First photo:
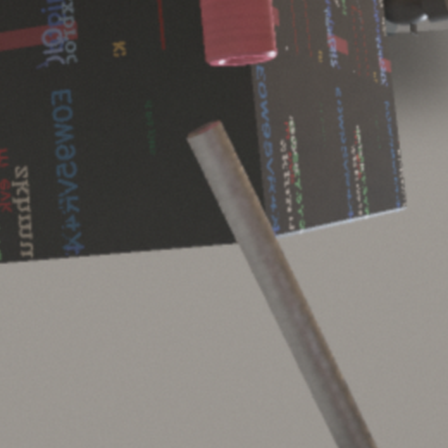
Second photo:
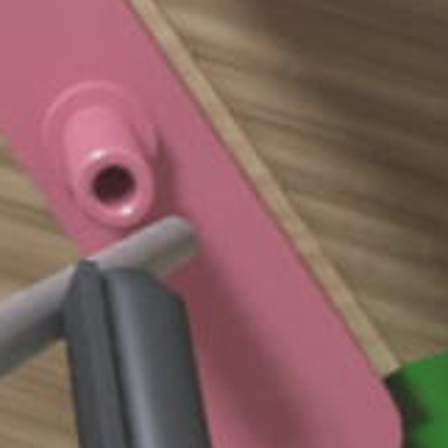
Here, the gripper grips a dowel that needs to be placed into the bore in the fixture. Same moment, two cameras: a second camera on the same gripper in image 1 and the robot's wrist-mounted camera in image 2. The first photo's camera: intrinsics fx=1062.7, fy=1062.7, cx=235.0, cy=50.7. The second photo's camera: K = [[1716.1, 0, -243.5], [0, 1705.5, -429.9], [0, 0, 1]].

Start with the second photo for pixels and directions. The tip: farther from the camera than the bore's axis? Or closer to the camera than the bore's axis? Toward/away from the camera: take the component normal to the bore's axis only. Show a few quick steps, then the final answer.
The second photo: tip at [177, 239], bore at [115, 189]
The first photo: tip at [202, 127], bore at [241, 60]
Let g be the gap along the axis, d the offset away from the second photo's camera, and s the offset to the right in the second photo
s ≈ 4.1 mm
In the second photo it looks 5.9 mm out along the axis: 0.32 g + 0.95 d - 0.03 s = 5.9
In the first photo it looks 7.1 mm out along the axis: 0.99 g - 0.12 d + 0.04 s = 7.1
Solving: g = 7.5 mm, d = 3.8 mm
Answer: farther
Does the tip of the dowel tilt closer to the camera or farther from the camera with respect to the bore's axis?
farther
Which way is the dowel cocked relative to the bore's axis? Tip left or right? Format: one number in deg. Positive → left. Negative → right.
-15
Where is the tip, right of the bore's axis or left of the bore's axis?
right
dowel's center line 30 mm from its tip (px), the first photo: [316, 362]
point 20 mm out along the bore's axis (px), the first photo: [258, 234]
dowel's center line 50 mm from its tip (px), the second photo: [22, 327]
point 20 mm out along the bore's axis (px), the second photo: [138, 261]
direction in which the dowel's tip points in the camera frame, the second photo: [0.44, 0.21, 0.87]
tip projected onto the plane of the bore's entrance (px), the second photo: [166, 213]
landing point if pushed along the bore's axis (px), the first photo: [196, 62]
